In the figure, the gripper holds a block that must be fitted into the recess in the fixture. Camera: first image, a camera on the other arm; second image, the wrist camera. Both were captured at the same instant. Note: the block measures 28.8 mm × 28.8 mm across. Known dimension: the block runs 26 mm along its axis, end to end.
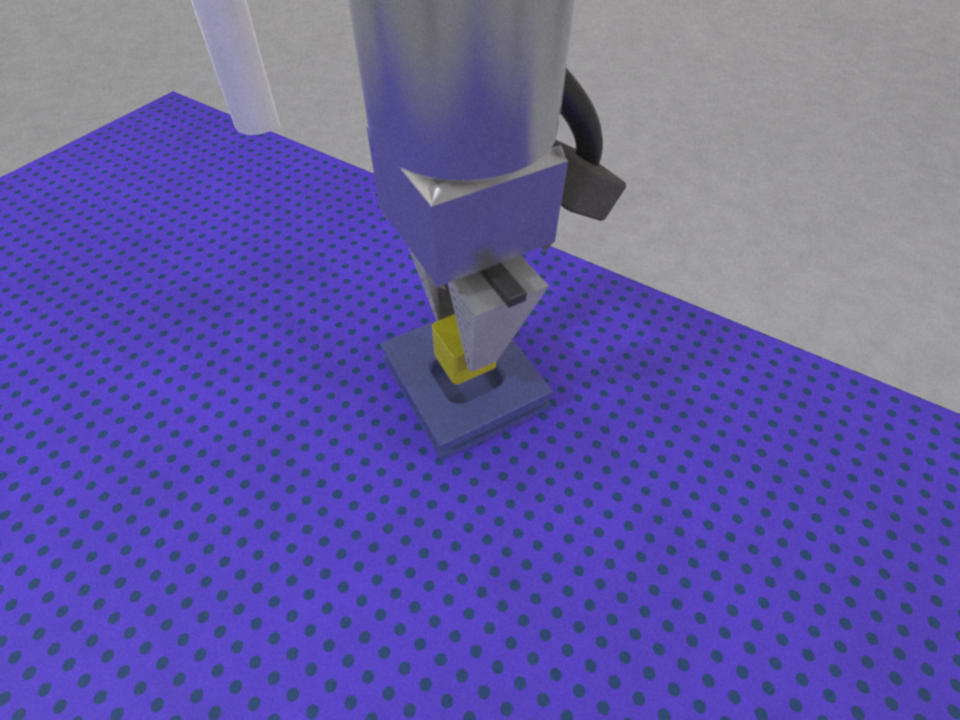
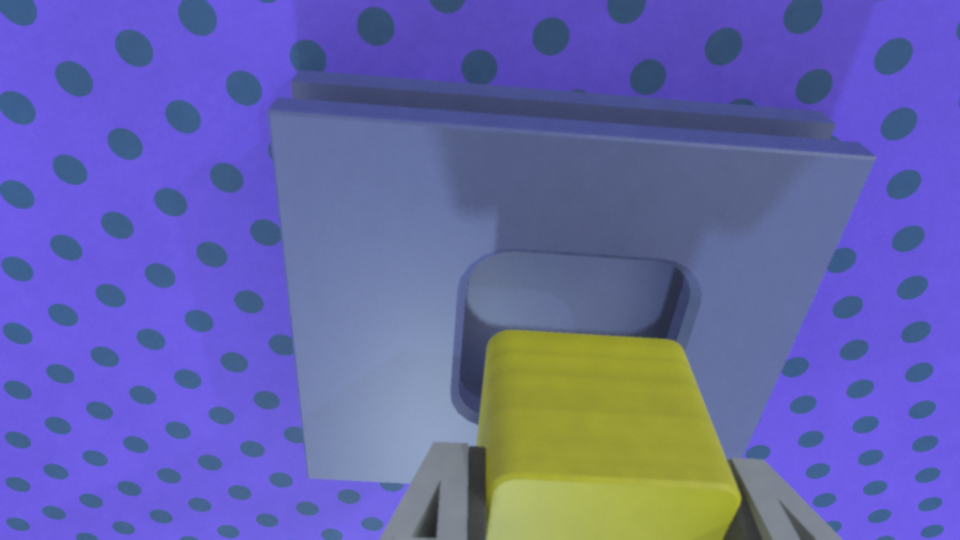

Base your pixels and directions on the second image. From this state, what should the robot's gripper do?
It's lined up and straight, so push it straight in.
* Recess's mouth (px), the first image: (466, 371)
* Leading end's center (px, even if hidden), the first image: (464, 359)
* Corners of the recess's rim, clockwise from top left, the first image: (426, 362), (477, 340), (507, 381), (453, 405)
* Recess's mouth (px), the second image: (569, 351)
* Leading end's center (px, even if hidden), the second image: (573, 404)
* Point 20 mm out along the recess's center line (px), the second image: (584, 442)
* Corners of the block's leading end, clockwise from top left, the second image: (492, 329), (684, 340), (643, 469), (477, 460)
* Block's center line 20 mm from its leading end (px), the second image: (591, 517)
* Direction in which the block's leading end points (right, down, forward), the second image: [0.00, -0.55, 0.83]
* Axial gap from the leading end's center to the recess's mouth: 11.9 mm
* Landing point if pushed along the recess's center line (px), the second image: (565, 353)
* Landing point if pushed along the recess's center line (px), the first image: (465, 371)
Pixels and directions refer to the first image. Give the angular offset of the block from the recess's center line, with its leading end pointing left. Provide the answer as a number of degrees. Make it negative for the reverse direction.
0
